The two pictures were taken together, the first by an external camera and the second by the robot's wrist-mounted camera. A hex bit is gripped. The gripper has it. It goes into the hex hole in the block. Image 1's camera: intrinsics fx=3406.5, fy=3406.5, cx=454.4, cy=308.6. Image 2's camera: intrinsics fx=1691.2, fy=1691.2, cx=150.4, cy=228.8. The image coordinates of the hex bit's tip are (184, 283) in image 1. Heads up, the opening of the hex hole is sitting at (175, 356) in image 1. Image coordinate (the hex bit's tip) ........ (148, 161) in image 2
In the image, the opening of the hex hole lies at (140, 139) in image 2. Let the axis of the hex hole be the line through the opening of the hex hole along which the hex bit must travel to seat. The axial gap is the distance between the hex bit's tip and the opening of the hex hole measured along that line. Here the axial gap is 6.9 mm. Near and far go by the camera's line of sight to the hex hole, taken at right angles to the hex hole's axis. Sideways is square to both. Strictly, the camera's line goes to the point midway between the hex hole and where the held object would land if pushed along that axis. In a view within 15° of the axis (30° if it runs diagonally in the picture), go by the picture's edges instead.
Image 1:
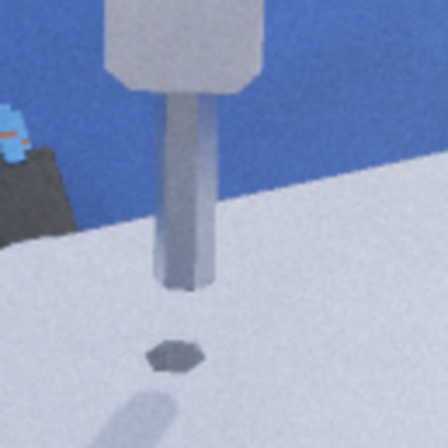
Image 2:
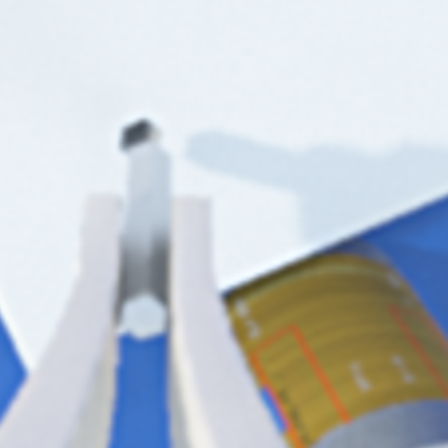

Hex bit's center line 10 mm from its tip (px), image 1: (185, 169)
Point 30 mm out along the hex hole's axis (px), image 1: (155, 51)
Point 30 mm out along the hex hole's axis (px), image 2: (217, 284)
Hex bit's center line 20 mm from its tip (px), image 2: (146, 251)
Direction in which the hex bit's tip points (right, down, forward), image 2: [0.01, -0.47, 0.88]
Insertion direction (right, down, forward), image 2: [-0.25, -0.51, 0.82]
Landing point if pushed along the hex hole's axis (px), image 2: (133, 131)
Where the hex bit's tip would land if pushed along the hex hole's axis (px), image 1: (188, 350)
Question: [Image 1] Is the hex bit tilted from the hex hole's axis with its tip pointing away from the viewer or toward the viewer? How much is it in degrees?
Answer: Toward, 15.1 degrees
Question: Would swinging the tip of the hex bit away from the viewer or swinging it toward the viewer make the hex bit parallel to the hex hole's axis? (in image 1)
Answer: Away
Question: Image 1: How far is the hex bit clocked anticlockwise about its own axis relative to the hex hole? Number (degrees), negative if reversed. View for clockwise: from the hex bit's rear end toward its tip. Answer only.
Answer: 2.1
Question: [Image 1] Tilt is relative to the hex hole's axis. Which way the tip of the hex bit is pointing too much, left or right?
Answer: It points too much to the left.
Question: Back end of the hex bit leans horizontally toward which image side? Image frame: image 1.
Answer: Right
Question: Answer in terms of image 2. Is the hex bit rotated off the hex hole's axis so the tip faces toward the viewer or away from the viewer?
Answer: Away
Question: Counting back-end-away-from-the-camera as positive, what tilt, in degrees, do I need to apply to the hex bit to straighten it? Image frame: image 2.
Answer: 9.8 degrees
